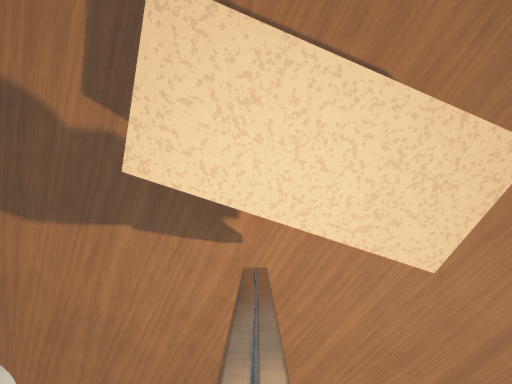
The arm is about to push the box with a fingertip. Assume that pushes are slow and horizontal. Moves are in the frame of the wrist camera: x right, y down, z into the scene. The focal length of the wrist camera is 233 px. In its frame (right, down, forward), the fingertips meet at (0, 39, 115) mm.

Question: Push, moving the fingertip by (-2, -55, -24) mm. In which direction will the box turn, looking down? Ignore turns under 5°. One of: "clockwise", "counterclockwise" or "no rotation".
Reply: clockwise
